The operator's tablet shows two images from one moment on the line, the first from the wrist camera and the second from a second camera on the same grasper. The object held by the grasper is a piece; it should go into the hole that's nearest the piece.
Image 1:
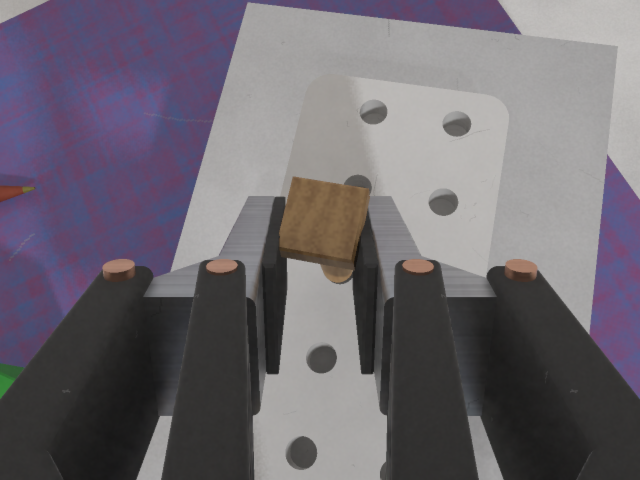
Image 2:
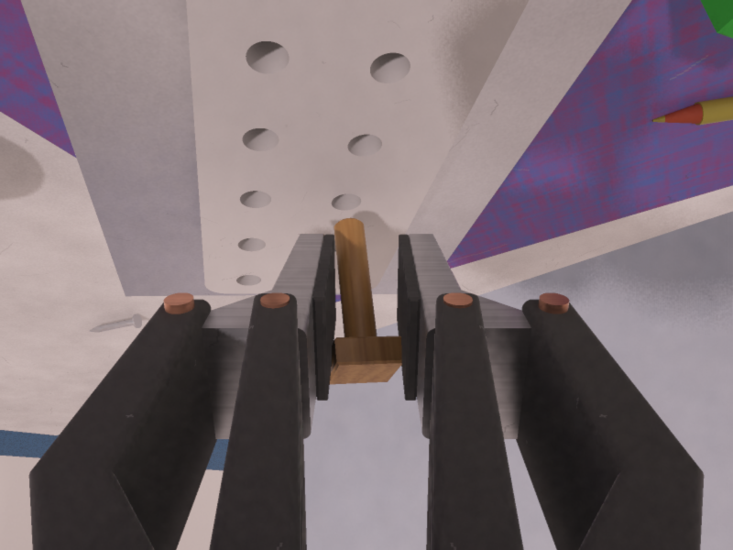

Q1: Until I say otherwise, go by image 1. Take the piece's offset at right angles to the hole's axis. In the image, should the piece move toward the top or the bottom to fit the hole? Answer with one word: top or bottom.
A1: top
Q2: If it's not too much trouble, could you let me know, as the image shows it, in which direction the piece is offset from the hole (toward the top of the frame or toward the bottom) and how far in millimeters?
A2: Toward the bottom of the frame, 1.5 mm
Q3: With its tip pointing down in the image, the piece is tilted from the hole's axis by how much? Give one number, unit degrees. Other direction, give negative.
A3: 0
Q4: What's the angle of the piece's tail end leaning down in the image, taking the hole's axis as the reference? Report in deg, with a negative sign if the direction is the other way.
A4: 0
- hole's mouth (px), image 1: (340, 269)
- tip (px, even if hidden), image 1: (338, 268)
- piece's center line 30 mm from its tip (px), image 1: (325, 228)
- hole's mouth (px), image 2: (346, 202)
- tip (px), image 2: (348, 224)
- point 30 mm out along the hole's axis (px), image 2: (358, 317)
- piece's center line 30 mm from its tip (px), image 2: (361, 345)
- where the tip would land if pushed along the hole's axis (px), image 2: (346, 199)
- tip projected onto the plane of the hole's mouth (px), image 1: (340, 275)
